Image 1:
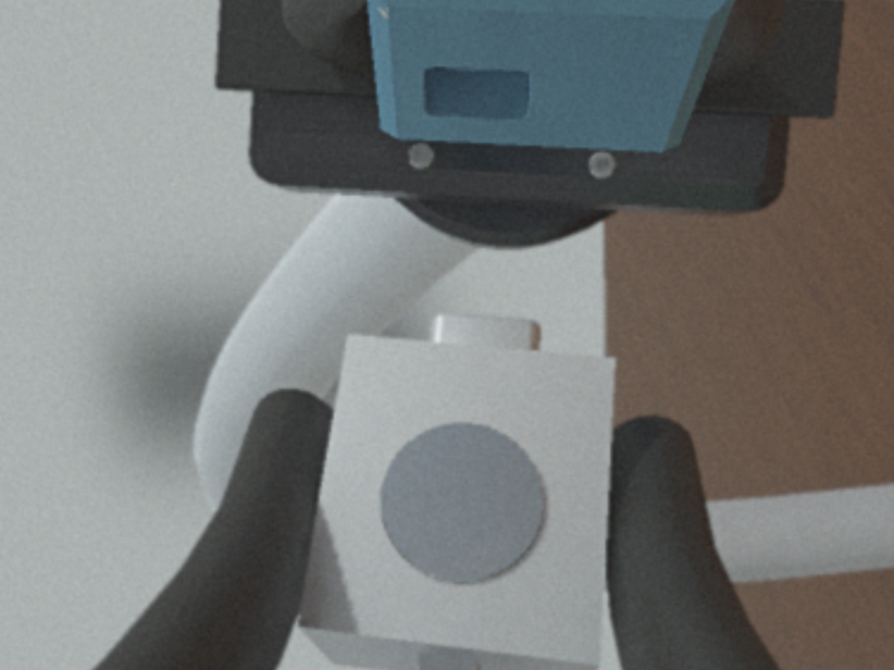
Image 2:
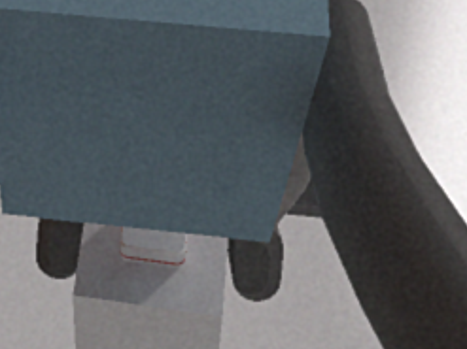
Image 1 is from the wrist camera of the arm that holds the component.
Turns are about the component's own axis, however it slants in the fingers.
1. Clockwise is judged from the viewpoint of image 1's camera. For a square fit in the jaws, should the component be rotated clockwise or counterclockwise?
clockwise
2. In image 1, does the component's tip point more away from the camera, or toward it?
away
